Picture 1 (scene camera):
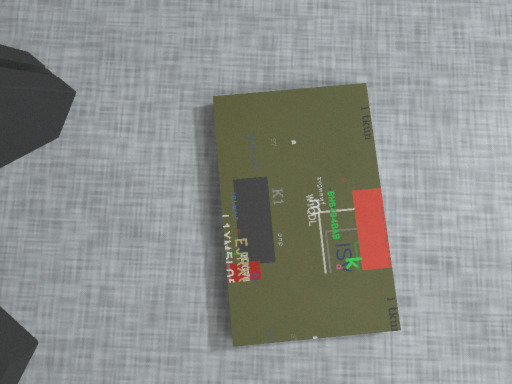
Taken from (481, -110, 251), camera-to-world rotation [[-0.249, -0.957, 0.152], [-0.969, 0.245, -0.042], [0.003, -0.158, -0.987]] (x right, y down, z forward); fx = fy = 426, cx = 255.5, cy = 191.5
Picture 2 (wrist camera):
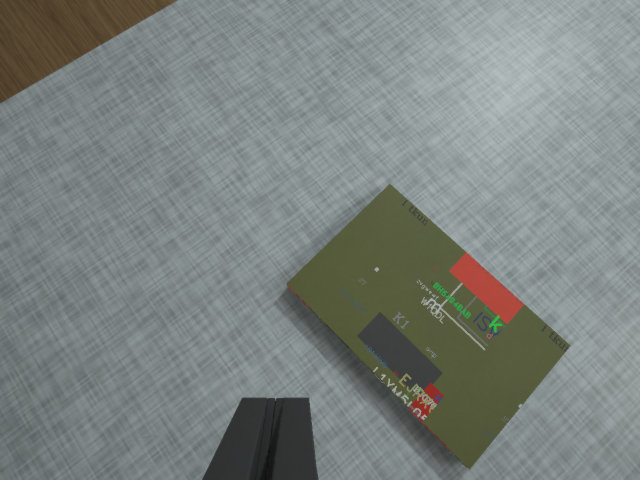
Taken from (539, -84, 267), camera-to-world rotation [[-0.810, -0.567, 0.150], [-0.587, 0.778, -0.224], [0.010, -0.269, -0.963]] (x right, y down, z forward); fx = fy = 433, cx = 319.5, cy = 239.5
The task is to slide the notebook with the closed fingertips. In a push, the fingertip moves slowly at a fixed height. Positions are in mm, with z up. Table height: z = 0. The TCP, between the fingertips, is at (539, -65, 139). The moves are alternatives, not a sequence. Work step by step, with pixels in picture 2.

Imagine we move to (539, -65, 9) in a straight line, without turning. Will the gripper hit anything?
Path of the gripper's tip: (276, 419) to (296, 389)
Height above the table: 139 mm to 9 mm
Nothing is in the way.
Answer: No.

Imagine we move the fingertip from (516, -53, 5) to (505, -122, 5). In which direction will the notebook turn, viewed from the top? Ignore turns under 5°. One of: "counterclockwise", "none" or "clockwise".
Center of mass: (423, 315)
Path: (316, 431) to (399, 341)
The line of the push goes through the center of mass.
That leaves almost no lever to turn it.
Answer: none

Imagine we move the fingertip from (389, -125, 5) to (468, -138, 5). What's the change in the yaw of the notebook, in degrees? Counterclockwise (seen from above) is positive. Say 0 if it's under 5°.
Center of mass: (423, 315)
Path: (578, 463) to (467, 357)
The line of the push goes through the center of mass.
That leaves almost no lever to turn it.
Answer: 0

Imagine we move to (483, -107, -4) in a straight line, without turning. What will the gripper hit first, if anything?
Path of the gripper's tip: (276, 419) to (414, 385)
Height above the table: 139 mm to -4 mm
After 137 mm, a finger hits the notebook at (407, 398).
Answer: The notebook
